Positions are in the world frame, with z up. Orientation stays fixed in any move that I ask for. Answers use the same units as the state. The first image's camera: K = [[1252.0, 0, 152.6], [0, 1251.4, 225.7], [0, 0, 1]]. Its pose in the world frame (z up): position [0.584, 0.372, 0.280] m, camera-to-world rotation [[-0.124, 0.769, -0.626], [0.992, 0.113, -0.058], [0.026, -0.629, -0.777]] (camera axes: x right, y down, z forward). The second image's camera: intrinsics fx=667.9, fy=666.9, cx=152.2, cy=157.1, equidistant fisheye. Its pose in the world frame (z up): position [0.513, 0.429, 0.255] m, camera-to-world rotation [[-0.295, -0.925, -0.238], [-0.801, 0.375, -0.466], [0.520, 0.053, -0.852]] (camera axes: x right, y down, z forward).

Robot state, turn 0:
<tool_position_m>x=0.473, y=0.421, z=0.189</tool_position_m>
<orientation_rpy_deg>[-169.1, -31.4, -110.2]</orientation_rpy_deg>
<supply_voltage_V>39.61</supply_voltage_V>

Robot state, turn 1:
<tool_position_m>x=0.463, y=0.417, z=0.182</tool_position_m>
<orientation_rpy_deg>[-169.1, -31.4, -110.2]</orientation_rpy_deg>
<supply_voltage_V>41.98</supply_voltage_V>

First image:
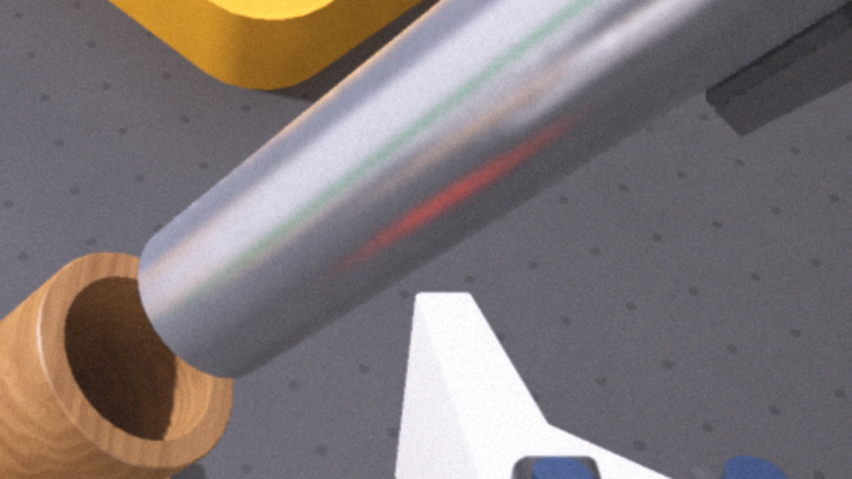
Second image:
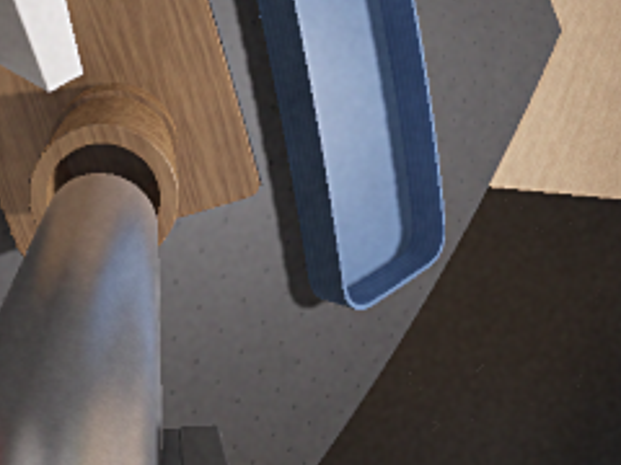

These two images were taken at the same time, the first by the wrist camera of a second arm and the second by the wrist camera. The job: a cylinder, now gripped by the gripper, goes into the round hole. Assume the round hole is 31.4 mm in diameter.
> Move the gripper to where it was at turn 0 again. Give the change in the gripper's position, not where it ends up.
x=0.010, y=0.004, z=0.007
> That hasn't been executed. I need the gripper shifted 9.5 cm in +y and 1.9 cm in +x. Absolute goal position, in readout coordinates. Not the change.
x=0.482, y=0.512, z=0.182
